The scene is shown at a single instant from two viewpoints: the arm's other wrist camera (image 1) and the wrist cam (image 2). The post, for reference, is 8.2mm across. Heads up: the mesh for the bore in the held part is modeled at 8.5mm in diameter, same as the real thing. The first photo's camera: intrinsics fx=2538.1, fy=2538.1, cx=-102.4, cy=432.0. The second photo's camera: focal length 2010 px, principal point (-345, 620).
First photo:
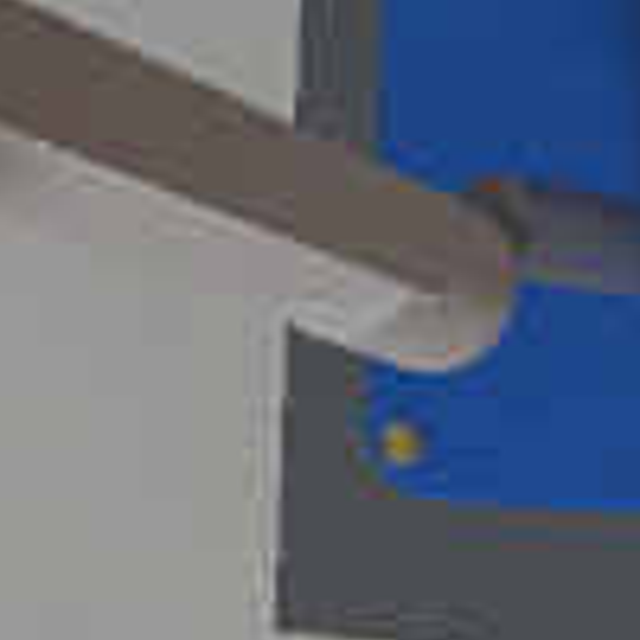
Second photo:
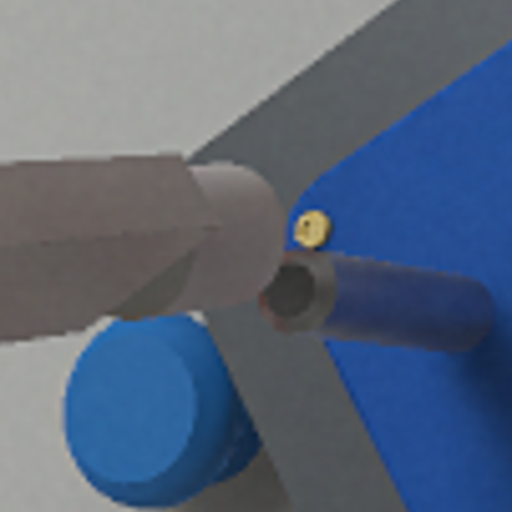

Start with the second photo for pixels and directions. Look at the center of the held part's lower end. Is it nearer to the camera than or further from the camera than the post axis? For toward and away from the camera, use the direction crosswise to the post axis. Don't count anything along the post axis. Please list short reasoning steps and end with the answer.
The second photo: leading end at (223, 236), post at (289, 290)
The first photo: leading end at (439, 289), post at (482, 223)
Let g be the gap along the axis, d the offset away from the second photo's camera, and s the offset downward in the second photo
s ≈ -4.0 mm
In the second photo it looks 6.7 mm out along the axis: 0.5 g + 0.86 d + 0.02 s = 6.7
In the first photo it looks 2.2 mm out along the axis: 0.54 g - 0.72 d - 0.44 s = 2.2
Solving: g = 6.4 mm, d = 4.2 mm
Answer: further
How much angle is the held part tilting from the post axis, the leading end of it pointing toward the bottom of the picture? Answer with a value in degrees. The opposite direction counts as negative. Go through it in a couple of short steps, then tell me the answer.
Leading end at (223, 236)
30 mm back along its center line: (22, 256)
If it were straight, that would be at (27, 202)
The difference has a component of 54.3 px toward the bottom of the picture
At about 12.31 px/mm, that's 54.3 / 12.31 = 4.4 mm
Its back end leans asin(4.4 / 30) = 8° that way, so its leading end points toward the top of the picture
Answer: -8
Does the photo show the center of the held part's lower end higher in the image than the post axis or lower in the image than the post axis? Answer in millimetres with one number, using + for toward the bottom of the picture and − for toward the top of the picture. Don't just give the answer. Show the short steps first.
Leading end at (223, 236), post at (289, 290)
Gap along the axis ≈ 6.3 mm
Pushed straight on, it lands at (259, 242)
Its miss has a component of 42.8 px toward the top of the picture
Scale that way ≈ 10.81 px/mm
Offset = 42.8 / 10.81 = 4.0 mm
Answer: -4.0
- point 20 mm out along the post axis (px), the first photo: (334, 198)
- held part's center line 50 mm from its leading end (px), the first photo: (62, 138)
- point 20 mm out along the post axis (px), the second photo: (170, 273)
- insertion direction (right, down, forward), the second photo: [0.73, -0.04, 0.68]
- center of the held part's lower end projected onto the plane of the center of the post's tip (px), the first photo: (484, 294)
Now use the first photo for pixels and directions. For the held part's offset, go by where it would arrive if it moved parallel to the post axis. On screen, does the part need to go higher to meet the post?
Yes
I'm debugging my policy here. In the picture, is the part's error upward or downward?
Downward
